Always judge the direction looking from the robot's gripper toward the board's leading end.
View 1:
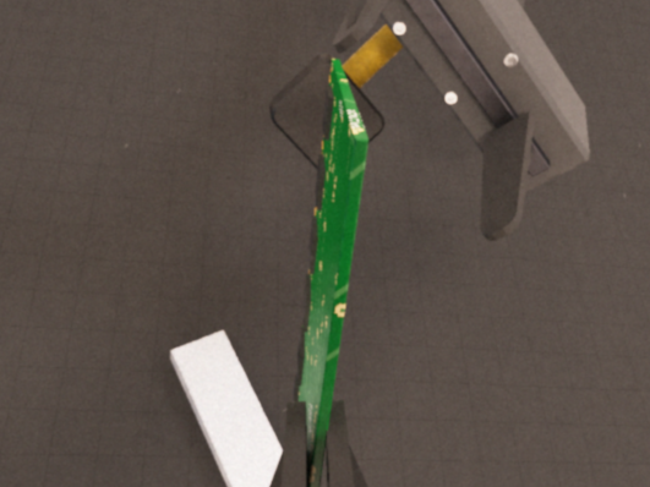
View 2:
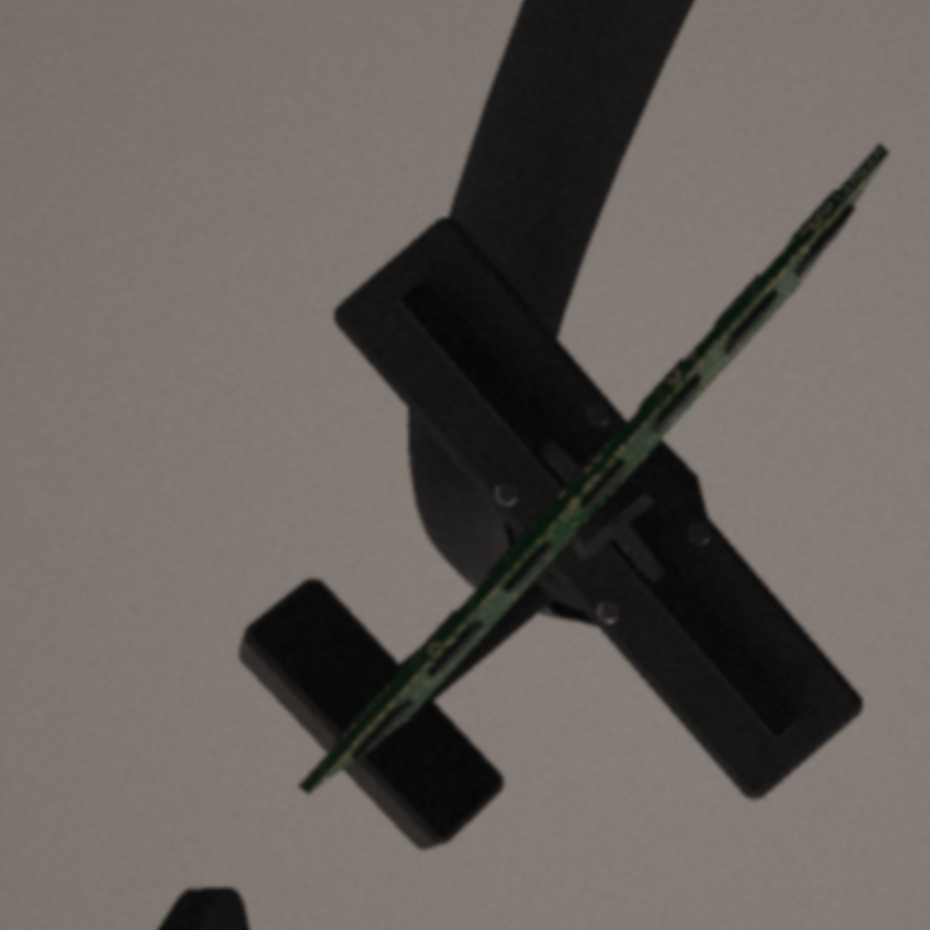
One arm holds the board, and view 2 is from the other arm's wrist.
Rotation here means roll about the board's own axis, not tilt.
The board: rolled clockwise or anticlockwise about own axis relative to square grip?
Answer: Clockwise
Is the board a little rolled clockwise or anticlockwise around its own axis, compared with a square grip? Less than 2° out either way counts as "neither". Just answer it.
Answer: Clockwise
